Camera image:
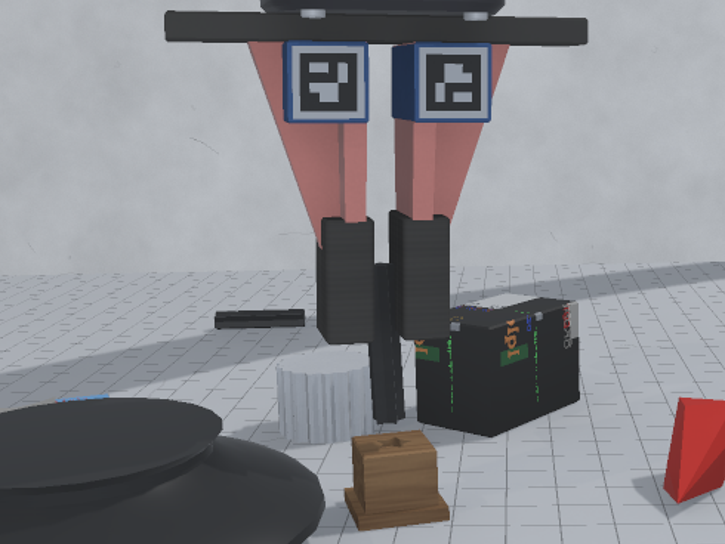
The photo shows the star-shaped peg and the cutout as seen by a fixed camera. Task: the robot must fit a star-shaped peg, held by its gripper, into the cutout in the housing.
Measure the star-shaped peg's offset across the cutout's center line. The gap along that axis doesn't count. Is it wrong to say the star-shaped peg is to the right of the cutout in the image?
Yes
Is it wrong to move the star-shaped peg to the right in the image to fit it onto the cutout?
No
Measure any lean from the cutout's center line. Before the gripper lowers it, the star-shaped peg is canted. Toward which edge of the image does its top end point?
Left
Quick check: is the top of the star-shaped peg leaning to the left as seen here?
Yes.
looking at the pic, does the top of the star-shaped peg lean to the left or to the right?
left
